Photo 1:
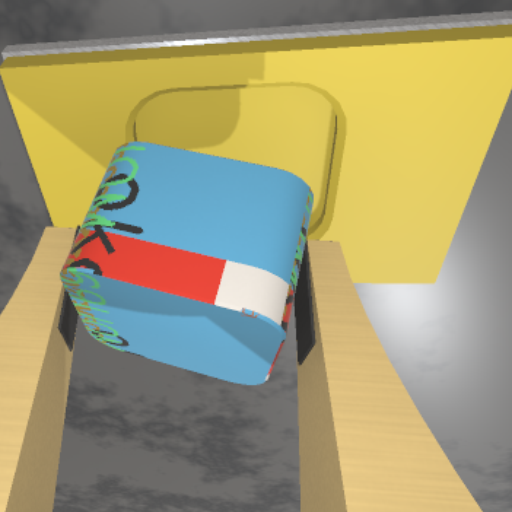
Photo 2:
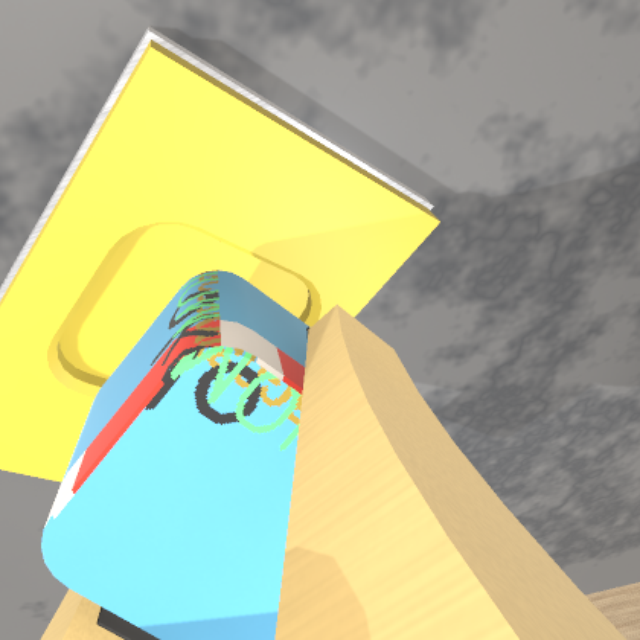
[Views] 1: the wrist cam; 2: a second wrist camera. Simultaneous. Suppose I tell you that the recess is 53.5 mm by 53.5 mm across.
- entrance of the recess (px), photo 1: (233, 181)
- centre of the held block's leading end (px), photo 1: (208, 214)
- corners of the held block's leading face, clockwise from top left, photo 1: (111, 135), (319, 176), (285, 276), (133, 240)
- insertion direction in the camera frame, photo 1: [0.11, -0.71, 0.70]
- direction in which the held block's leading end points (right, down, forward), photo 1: [0.29, -0.84, 0.45]
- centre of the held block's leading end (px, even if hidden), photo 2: (228, 396)
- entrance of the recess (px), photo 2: (188, 336)
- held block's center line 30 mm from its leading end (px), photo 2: (234, 509)
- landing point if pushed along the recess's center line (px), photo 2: (217, 327)
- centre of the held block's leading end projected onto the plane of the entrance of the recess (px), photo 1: (212, 166)
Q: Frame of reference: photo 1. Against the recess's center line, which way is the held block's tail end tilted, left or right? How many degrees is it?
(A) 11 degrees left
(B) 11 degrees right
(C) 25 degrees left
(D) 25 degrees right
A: A
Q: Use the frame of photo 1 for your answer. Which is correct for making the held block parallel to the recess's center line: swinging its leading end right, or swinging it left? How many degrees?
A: left, 11 degrees
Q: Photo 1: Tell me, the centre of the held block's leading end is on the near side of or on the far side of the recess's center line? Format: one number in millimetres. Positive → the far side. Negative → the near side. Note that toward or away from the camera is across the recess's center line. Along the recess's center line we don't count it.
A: -5
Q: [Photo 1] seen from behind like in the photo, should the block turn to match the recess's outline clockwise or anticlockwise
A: anticlockwise
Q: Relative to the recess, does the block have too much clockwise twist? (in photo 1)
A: Yes.
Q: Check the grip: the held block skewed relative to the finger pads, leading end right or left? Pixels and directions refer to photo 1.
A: right
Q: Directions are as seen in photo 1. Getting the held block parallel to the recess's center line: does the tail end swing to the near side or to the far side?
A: near side
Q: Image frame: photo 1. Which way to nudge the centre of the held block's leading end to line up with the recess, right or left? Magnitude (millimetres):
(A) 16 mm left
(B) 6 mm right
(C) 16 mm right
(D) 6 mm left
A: B
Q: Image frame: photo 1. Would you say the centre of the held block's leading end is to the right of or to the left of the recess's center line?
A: left
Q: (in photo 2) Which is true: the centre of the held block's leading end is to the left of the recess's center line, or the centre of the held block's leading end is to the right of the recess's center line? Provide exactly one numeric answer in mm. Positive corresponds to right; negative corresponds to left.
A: 7
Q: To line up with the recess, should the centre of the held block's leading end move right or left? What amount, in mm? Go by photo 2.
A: left, 7 mm
